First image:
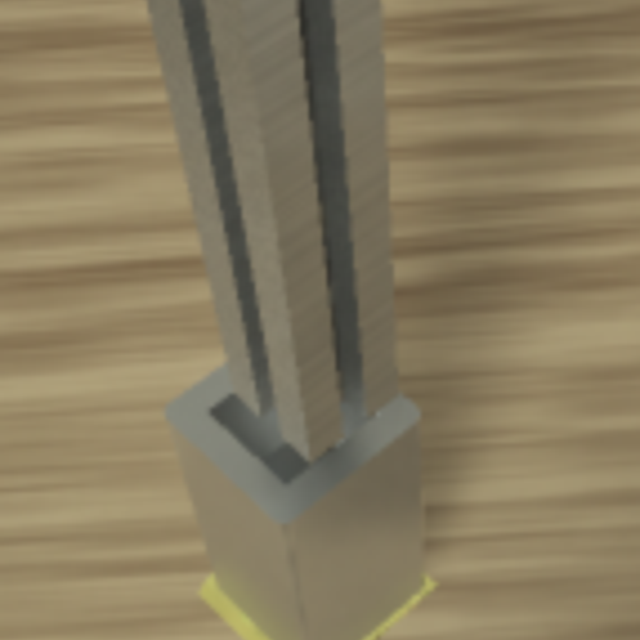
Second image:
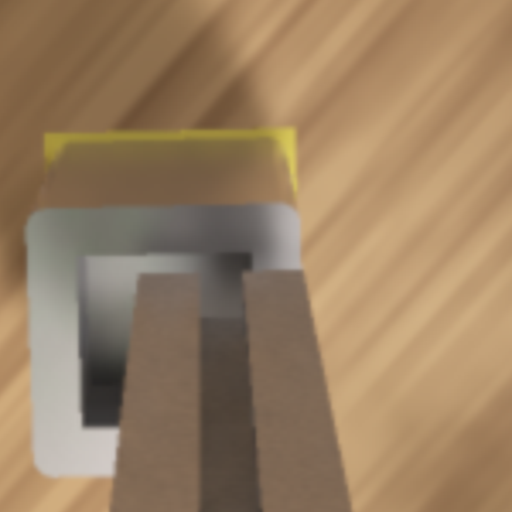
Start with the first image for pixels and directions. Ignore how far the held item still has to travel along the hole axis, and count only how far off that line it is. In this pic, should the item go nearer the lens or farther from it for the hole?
Farther
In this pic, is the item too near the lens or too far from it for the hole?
Too near
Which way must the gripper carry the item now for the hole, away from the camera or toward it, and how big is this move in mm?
Away from the camera, 4.1 mm.
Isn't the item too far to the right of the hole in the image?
Yes
